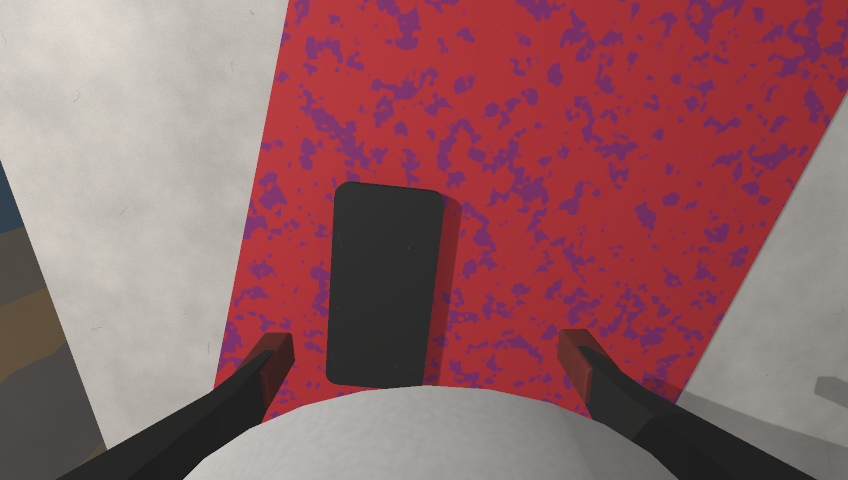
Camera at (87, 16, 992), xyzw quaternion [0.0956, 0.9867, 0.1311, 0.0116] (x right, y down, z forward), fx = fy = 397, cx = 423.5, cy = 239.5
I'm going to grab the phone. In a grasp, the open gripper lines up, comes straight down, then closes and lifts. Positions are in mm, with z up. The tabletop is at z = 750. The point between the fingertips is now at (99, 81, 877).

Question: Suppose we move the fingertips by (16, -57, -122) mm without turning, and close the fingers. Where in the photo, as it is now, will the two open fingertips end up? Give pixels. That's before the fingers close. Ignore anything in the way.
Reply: (305, 158) and (451, 156)

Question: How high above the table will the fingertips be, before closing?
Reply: 5 mm

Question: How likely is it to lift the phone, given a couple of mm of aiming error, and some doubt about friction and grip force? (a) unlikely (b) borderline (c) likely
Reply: a
